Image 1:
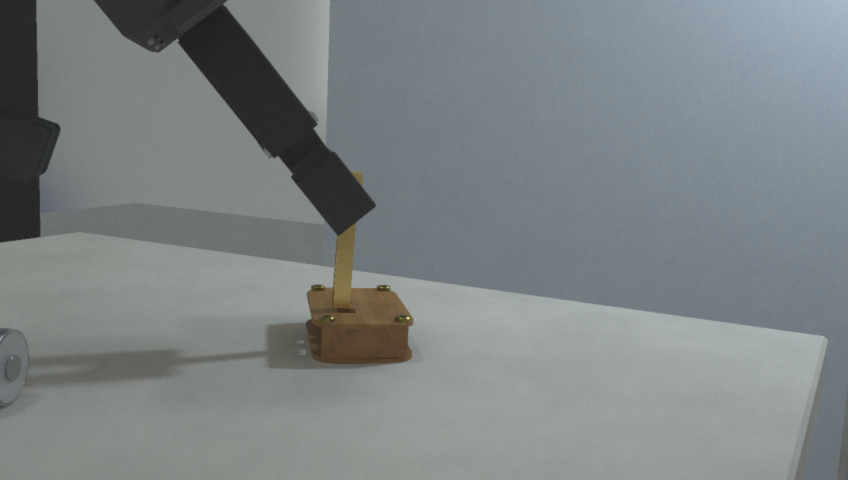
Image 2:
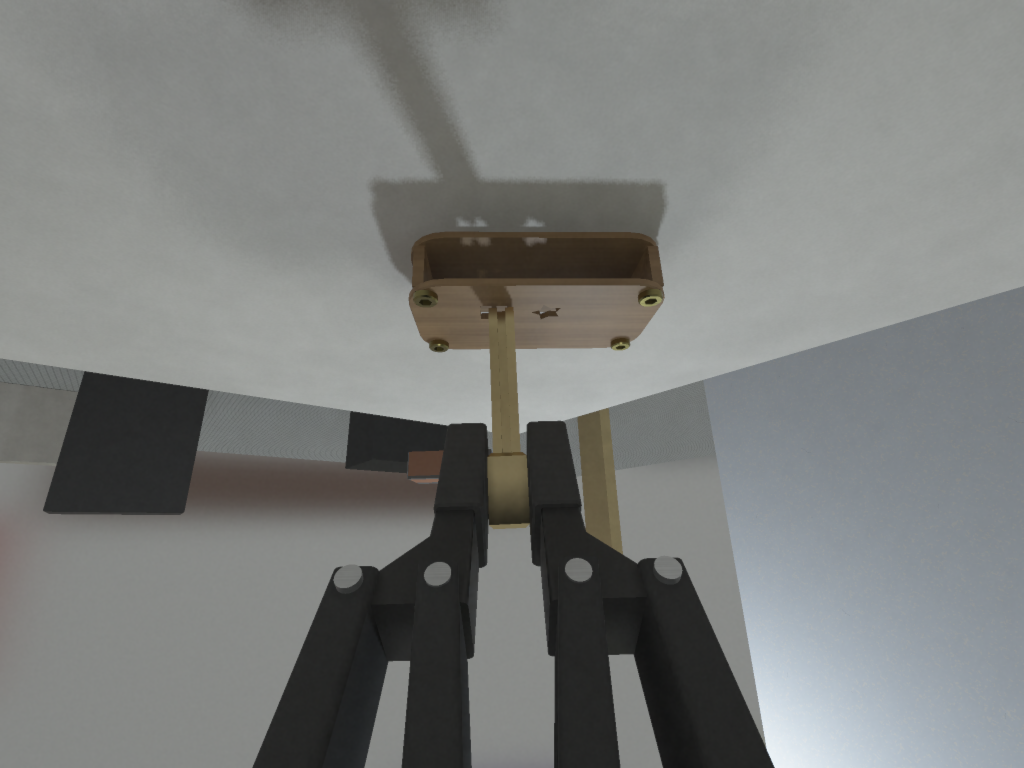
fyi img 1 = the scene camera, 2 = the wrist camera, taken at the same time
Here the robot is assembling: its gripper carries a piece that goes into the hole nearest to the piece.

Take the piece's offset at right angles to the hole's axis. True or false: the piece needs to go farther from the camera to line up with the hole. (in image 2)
True

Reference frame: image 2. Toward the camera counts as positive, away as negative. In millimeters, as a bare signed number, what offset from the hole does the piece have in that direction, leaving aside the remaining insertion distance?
2.4

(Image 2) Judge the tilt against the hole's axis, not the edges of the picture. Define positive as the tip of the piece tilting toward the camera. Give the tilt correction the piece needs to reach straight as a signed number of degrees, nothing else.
-2

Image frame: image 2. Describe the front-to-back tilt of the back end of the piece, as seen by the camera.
Leaning away from the camera

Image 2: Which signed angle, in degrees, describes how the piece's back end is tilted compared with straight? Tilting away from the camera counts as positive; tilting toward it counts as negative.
+2°

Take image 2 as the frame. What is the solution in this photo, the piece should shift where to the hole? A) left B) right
A

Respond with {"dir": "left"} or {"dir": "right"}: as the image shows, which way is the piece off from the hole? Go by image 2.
{"dir": "right"}
